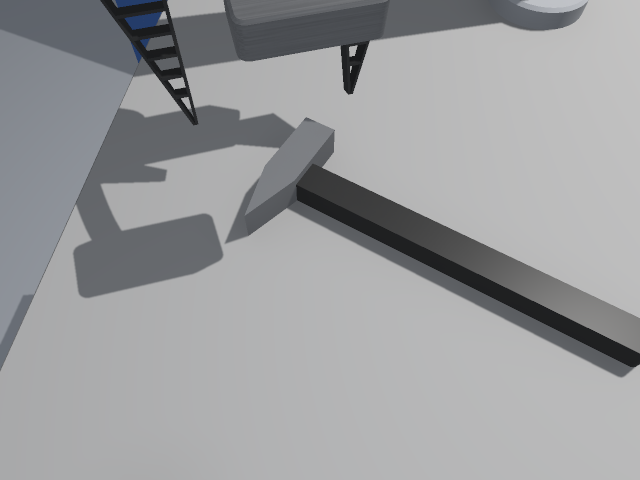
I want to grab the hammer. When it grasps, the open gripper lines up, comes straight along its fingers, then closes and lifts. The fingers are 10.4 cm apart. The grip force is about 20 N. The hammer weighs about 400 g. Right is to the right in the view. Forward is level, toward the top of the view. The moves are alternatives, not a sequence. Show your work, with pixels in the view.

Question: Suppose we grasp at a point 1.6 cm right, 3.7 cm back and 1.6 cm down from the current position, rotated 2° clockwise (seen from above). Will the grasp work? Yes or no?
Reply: Open fingertips: (219, 177) and (370, 150)
Their height above the table: 2.9 cm
Way in: clear.
Between the pads: nothing. They close 0.3 cm short of it.
Answer: No

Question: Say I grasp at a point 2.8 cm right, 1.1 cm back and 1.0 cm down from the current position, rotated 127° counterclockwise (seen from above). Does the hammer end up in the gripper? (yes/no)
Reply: Open fingertips: (256, 96) and (376, 164)
Their height above the table: 3.5 cm
Way in: clear.
Between the pads: nothing. They close 1.0 cm short of it.
Answer: no

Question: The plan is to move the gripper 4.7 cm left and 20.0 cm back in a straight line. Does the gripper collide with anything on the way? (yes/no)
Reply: Path of the gripper's tip: (273, 106) to (154, 405)
Height above the table: 4.5 cm to 4.5 cm
Nothing is in the way.
Answer: no
